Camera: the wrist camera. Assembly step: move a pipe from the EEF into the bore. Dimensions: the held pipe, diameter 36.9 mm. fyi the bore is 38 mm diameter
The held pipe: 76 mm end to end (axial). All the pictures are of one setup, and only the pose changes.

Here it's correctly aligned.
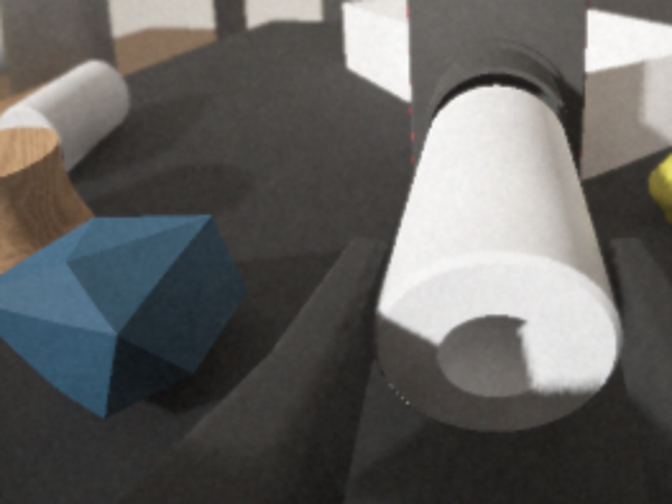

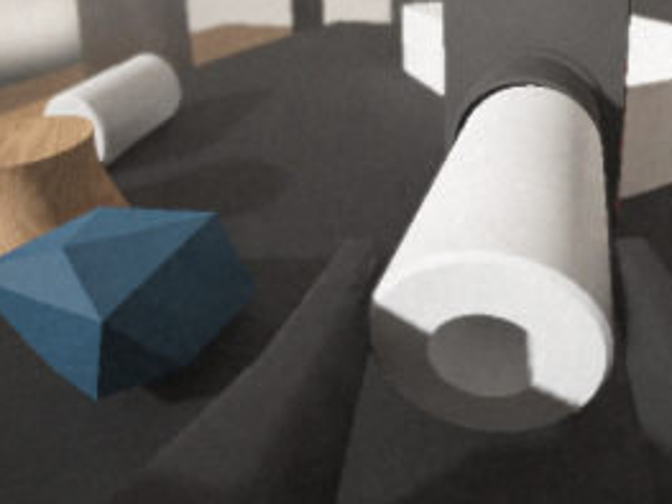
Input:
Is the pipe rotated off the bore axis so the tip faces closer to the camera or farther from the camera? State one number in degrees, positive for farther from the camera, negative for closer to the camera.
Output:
-1

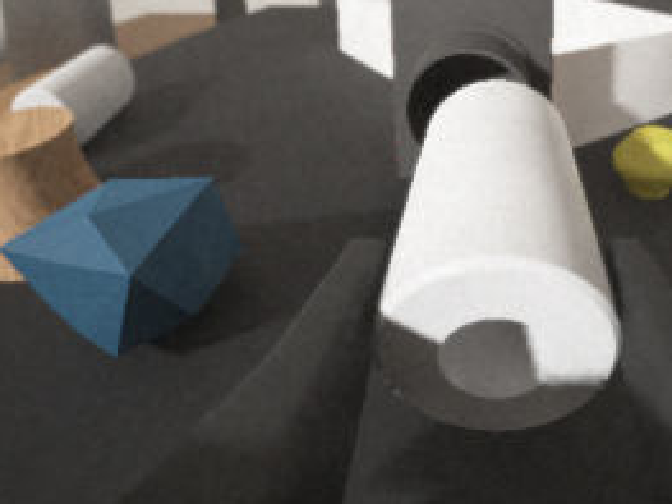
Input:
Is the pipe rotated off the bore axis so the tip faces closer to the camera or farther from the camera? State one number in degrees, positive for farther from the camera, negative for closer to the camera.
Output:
0

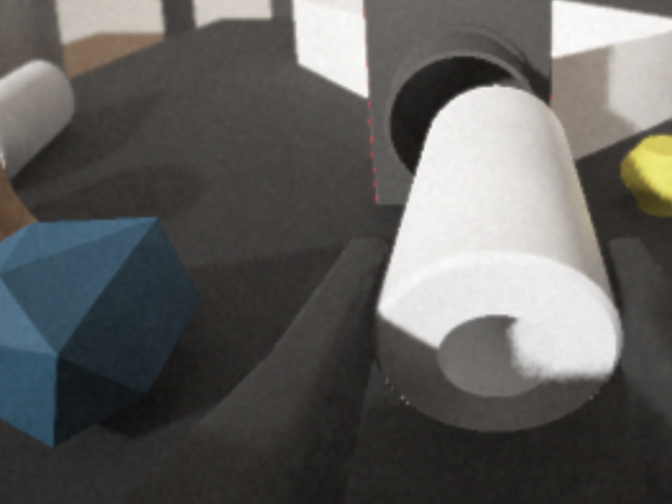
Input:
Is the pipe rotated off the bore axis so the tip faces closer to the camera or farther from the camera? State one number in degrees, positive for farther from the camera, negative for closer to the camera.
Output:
1

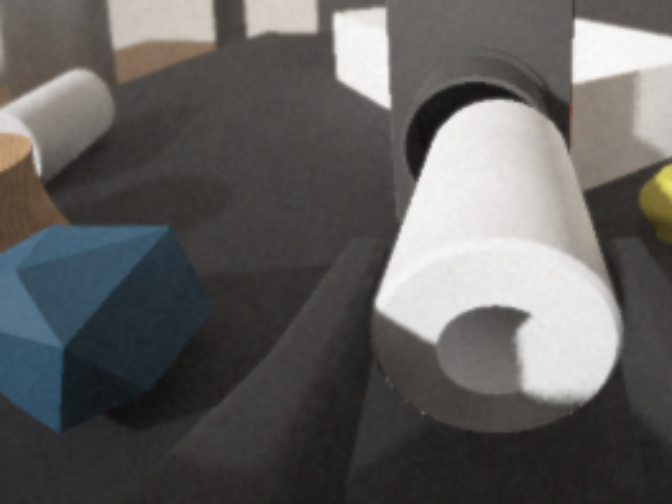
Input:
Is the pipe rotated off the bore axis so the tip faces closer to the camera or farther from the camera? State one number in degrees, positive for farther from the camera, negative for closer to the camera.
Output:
3

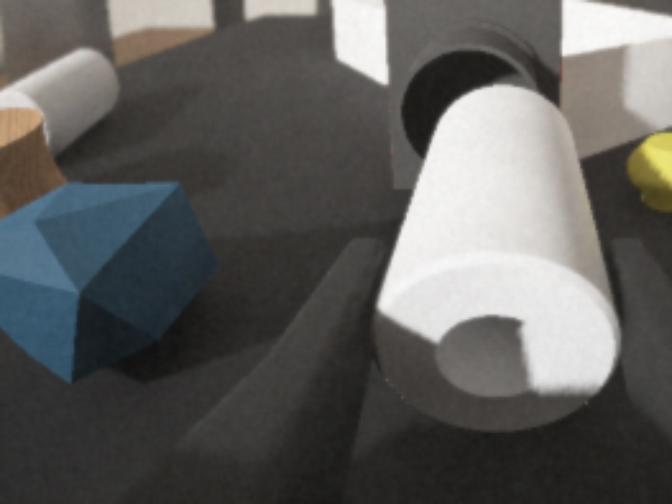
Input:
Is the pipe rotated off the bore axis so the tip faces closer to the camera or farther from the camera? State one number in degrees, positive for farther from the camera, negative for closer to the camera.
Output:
0

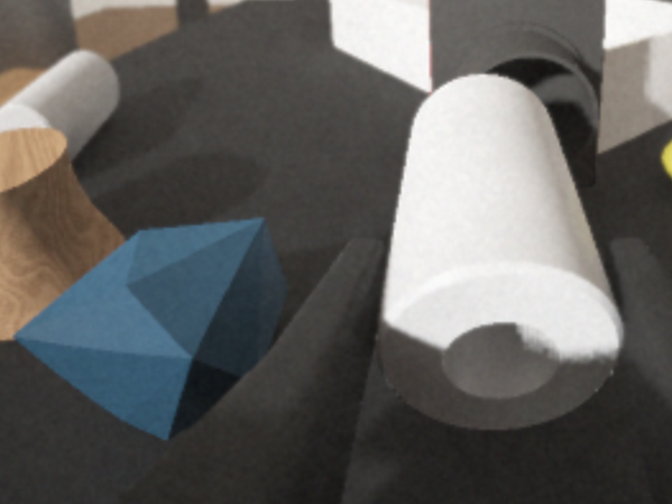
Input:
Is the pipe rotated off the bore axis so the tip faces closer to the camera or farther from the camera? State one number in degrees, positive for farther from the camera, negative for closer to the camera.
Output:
0

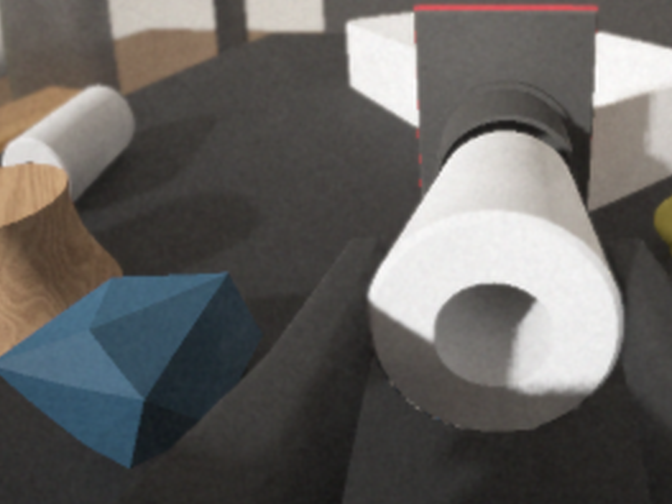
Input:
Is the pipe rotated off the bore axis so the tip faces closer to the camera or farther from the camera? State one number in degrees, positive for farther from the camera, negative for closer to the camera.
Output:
13
